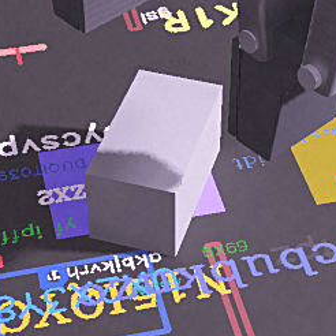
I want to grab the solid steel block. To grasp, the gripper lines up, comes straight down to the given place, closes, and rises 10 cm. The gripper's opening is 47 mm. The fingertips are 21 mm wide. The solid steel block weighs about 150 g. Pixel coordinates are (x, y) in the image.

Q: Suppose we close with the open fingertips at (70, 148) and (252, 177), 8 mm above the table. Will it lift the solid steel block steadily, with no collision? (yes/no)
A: yes
